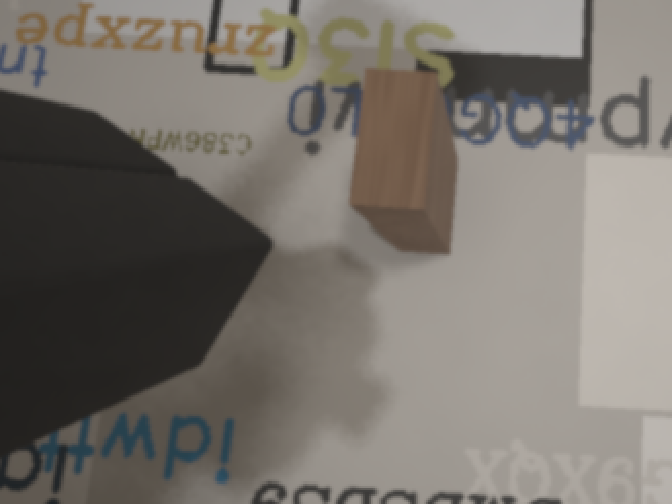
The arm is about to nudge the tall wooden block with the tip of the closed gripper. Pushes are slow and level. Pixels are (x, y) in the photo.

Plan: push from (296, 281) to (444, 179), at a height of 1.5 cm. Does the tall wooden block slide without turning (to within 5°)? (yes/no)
no
